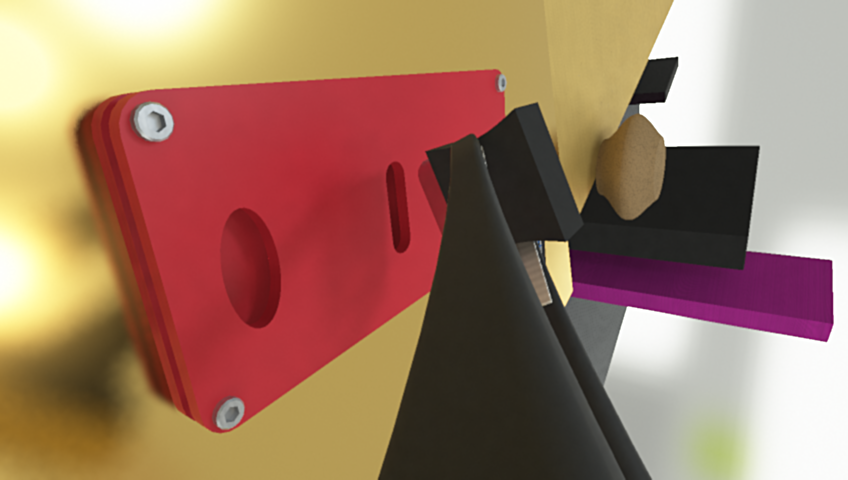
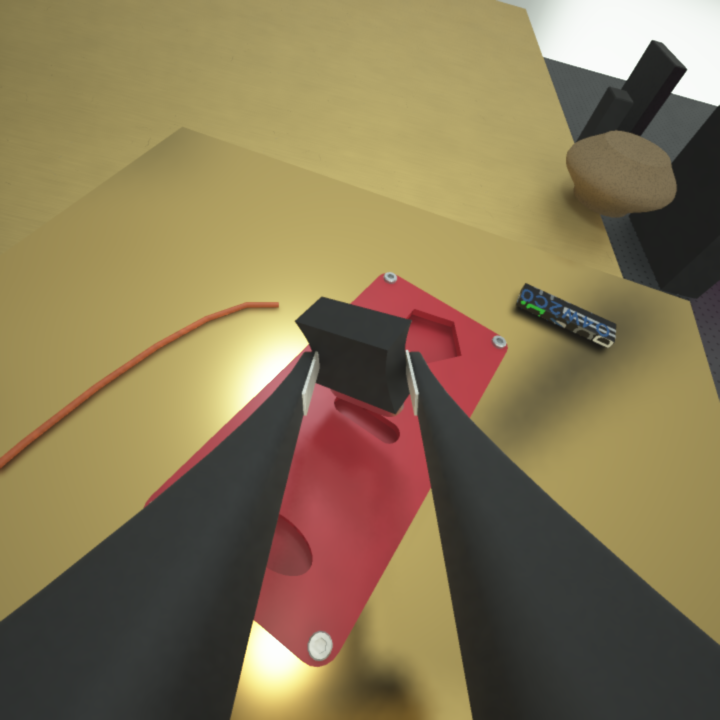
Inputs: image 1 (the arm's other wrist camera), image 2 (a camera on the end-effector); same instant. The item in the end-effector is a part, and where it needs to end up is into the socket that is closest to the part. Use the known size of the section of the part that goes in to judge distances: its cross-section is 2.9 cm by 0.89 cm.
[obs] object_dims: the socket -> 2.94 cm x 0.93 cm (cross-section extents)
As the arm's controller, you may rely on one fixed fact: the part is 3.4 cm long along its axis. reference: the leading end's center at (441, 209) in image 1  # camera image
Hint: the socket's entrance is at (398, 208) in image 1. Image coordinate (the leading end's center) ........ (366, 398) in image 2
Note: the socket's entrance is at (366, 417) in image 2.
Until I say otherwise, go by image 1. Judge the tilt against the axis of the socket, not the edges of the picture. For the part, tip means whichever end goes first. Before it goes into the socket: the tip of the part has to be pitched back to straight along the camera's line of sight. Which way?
Toward the lens
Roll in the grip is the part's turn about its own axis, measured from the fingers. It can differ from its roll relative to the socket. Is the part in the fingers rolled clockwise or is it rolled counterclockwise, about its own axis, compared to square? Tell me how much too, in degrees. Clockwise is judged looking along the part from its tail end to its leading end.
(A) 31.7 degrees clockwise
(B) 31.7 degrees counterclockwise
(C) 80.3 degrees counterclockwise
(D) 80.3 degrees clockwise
A
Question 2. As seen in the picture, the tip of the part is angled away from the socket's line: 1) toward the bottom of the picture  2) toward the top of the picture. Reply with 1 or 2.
1
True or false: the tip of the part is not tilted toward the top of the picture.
True
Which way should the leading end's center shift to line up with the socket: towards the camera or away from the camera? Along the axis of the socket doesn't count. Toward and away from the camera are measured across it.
Away
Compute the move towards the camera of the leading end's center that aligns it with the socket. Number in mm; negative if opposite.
-4
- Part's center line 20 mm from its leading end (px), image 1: (500, 188)
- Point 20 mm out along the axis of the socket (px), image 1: (453, 213)
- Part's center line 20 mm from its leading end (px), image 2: (358, 356)
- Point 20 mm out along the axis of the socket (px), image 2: (376, 391)
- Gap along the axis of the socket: 18 mm
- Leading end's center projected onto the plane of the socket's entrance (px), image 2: (358, 421)
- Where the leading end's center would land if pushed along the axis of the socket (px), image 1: (391, 205)
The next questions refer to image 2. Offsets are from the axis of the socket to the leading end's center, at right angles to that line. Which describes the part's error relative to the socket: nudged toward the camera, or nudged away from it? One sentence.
It's nudged toward the camera.
